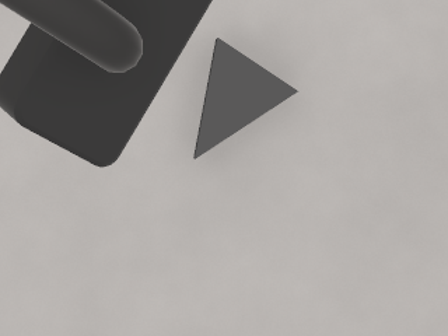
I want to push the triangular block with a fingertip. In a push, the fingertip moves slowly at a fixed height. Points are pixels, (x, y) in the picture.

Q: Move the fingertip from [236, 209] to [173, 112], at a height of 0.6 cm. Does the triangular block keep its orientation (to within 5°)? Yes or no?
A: No
